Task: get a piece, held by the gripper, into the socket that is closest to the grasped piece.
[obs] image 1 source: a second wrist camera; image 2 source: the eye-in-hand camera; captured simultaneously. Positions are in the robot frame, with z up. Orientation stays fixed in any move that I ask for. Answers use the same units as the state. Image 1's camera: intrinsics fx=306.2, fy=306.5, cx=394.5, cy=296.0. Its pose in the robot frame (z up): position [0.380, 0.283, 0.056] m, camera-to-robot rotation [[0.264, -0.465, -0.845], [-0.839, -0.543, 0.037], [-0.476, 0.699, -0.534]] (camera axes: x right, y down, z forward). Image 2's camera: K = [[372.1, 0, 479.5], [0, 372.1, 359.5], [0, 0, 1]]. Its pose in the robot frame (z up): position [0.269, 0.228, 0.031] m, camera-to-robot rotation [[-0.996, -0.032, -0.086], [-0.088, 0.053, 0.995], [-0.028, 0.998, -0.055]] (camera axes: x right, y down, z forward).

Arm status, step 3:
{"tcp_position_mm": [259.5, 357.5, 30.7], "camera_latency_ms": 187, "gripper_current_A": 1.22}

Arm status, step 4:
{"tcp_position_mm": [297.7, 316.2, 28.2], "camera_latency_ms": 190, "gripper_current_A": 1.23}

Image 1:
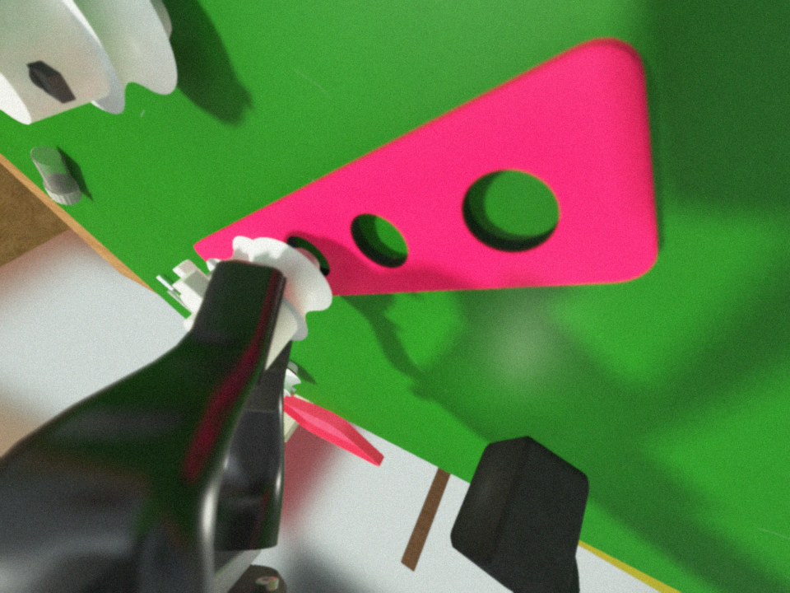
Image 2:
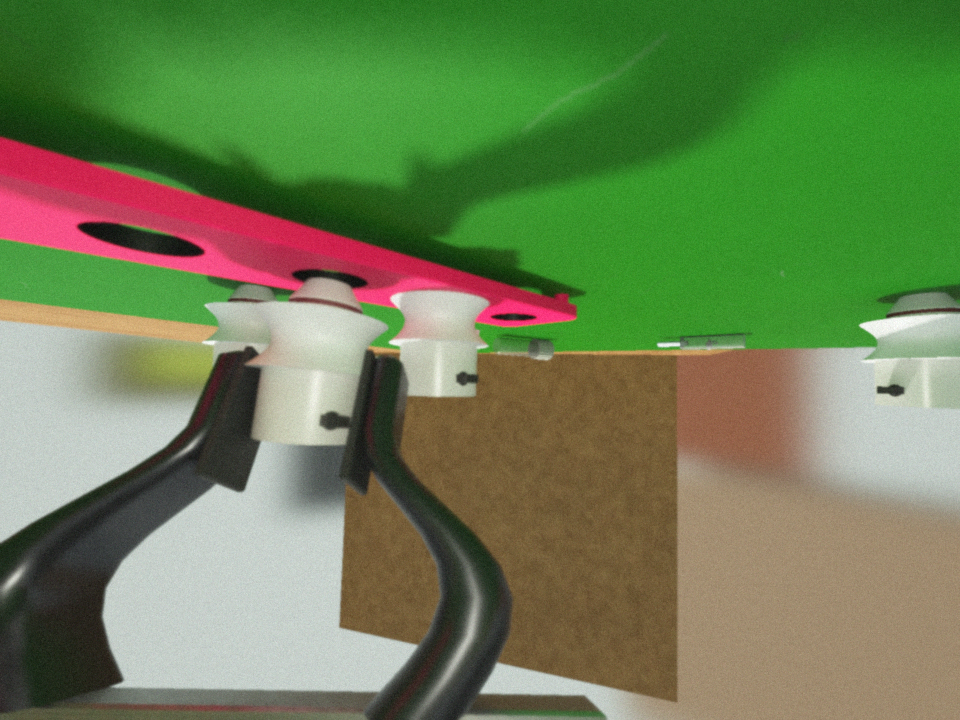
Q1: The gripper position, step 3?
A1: [259.5, 357.5, 30.7]

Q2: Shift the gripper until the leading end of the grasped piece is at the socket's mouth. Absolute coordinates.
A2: [297.6, 316.4, 26.9]

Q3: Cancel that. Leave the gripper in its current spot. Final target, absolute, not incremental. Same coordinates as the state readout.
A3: [297.7, 316.2, 28.2]
